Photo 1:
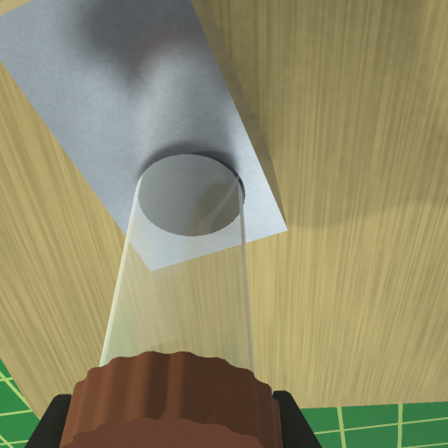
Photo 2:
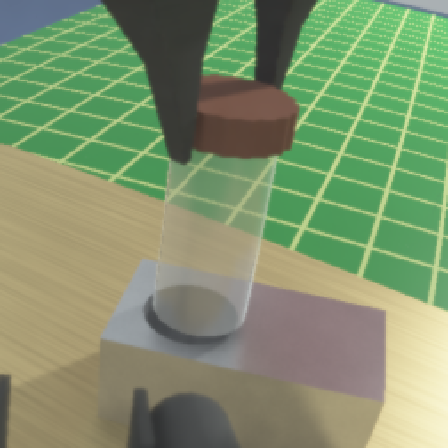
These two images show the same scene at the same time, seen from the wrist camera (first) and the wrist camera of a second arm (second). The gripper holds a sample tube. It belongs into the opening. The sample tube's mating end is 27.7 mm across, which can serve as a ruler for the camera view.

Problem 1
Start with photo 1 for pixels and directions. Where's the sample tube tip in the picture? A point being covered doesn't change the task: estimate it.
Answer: (189, 195)
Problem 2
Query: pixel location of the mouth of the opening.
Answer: (191, 197)
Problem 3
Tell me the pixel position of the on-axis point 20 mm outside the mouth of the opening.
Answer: (191, 251)
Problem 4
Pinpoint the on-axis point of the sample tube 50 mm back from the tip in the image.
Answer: (177, 371)
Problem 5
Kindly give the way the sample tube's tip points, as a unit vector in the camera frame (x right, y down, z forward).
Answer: [0.03, -0.61, 0.79]
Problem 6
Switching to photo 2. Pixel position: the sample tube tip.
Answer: (198, 310)
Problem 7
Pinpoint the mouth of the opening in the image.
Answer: (190, 313)
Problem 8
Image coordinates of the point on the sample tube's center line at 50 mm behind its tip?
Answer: (223, 156)
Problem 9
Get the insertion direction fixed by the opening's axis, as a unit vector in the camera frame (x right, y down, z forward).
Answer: [-0.02, 0.83, 0.56]
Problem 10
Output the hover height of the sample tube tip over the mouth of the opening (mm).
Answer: 2.0 mm
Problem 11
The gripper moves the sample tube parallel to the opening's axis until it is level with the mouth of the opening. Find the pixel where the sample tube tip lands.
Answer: (198, 315)
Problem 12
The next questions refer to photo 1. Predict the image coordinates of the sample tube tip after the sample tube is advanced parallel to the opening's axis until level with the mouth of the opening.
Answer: (189, 191)
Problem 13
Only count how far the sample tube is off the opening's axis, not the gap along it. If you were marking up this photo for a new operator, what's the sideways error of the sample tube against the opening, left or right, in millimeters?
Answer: Left, 0.7 mm
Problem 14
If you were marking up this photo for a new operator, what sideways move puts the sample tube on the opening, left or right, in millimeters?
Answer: Right, 0.7 mm
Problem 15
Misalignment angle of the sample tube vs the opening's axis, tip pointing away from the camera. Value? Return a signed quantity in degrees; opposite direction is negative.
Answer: 0.3
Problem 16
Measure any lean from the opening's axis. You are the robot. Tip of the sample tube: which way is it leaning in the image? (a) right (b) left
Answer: a
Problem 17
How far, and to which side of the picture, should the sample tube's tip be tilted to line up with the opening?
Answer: 2.1° to the left
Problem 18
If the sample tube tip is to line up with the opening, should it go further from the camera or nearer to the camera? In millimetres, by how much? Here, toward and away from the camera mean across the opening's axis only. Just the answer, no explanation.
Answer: Further, 2.3 mm
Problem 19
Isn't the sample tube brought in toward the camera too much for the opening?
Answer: Yes
